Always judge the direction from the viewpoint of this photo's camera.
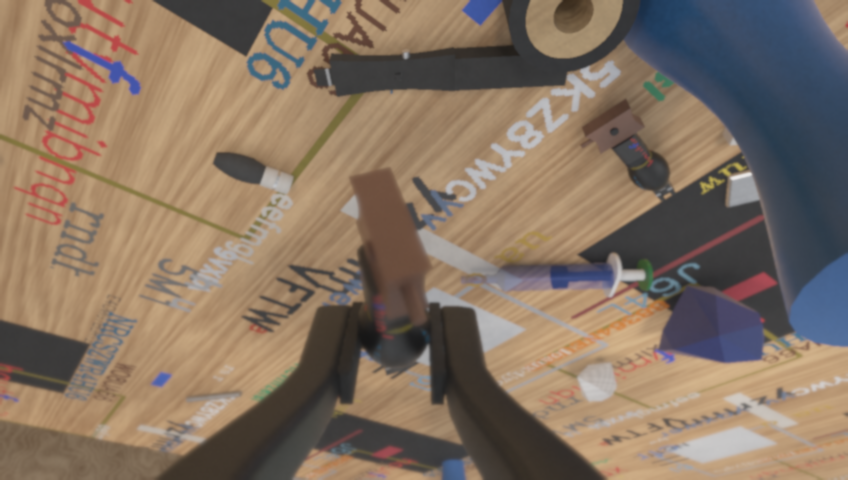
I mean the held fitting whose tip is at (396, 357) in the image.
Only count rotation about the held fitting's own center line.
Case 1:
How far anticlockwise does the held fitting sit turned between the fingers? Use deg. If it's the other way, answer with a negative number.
19
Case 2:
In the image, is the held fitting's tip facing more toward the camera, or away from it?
Away
